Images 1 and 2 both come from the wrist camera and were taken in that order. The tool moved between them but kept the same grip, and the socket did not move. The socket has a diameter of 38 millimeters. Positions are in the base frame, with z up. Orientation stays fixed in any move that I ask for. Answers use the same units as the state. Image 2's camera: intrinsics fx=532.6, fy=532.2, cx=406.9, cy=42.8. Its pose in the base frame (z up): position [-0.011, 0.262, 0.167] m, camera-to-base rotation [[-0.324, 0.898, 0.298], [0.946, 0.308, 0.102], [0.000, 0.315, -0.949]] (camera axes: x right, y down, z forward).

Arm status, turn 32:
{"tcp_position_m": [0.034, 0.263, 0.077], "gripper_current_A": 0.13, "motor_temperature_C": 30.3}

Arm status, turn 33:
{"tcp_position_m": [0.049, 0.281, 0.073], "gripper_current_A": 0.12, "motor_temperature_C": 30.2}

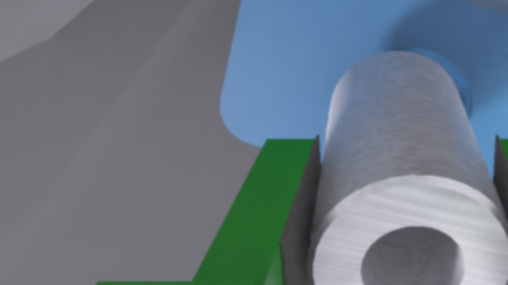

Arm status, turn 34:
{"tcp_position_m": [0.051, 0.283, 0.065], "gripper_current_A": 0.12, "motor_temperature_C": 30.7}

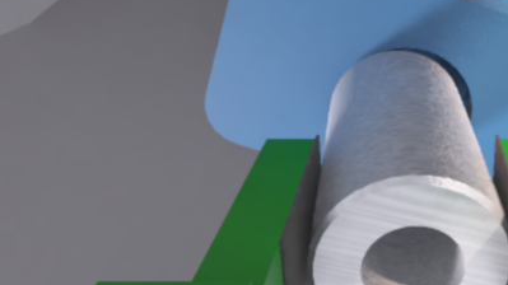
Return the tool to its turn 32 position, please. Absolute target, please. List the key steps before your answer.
Now at [0.051, 0.283, 0.065]
Move by [-0.017, -0.020, 0.012]
x: 0.051 - 0.017 = 0.034
y: 0.283 - 0.020 = 0.263
z: 0.065 + 0.012 = 0.077
Answer: [0.034, 0.263, 0.077]
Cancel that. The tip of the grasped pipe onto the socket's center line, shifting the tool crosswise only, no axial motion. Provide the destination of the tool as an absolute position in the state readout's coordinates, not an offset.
[0.050, 0.286, 0.065]
